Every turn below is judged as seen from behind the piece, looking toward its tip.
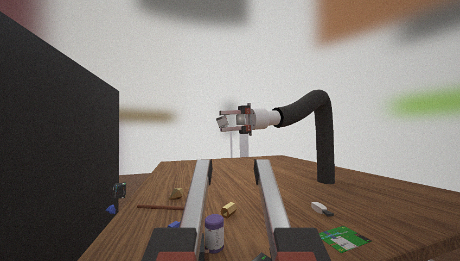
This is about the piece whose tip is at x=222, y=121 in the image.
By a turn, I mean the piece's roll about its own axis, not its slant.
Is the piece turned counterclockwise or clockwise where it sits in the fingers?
Clockwise
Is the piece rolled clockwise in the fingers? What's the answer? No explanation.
Yes
